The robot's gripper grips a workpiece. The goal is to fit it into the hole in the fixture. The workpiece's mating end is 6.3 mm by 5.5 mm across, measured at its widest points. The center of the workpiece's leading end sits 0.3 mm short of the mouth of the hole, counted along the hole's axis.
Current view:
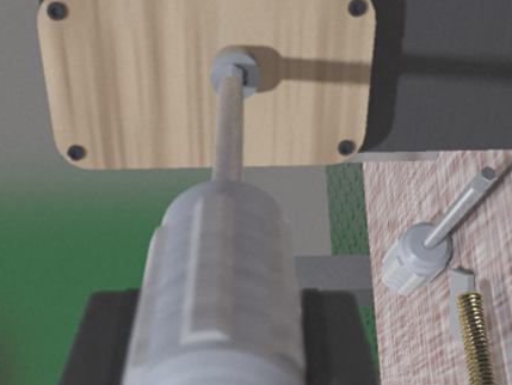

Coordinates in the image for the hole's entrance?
(235, 77)
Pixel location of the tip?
(232, 75)
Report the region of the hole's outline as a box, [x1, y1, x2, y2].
[223, 64, 247, 90]
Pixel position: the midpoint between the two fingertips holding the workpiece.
(222, 307)
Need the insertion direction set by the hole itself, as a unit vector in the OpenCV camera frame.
[-0.05, -0.55, 0.83]
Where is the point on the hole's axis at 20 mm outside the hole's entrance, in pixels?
(238, 103)
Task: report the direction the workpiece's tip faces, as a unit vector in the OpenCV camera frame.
[0.00, -0.59, 0.81]
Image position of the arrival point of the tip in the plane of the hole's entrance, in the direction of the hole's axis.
(232, 74)
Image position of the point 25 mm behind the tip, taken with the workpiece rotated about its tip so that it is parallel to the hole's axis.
(235, 107)
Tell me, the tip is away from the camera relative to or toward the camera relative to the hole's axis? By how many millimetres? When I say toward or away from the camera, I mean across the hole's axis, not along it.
0.8 mm toward
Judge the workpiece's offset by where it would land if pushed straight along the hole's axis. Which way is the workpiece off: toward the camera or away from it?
Toward the camera, 0.8 mm.
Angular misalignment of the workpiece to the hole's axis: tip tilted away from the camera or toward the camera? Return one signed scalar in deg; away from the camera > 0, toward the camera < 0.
-2
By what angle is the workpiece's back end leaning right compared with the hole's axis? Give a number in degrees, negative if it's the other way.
-3
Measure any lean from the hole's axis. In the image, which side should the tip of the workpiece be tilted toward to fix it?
Left
